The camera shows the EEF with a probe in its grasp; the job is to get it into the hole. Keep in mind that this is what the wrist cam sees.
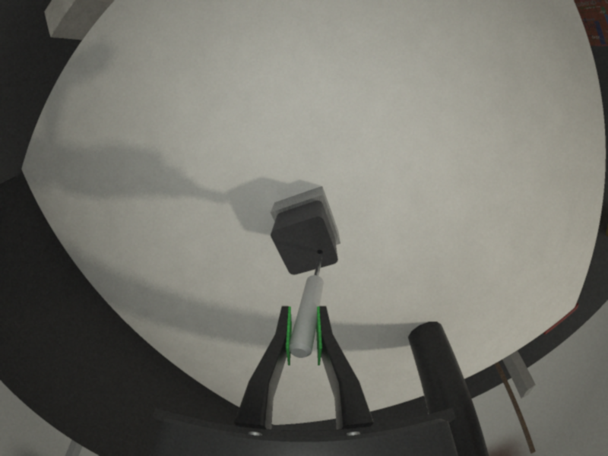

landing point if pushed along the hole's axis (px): [320, 252]
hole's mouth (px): [319, 252]
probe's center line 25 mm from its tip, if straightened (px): [321, 272]
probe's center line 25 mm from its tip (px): [317, 270]
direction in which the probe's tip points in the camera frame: [0.16, -0.40, 0.90]
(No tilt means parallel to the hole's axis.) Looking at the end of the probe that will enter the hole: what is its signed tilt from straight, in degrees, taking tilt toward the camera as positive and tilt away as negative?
-4°
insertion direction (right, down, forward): [0.04, -0.46, 0.89]
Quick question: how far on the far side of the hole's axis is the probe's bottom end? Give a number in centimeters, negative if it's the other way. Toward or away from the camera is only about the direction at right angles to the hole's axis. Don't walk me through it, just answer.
-0.01
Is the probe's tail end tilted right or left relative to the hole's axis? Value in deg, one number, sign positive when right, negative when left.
-7
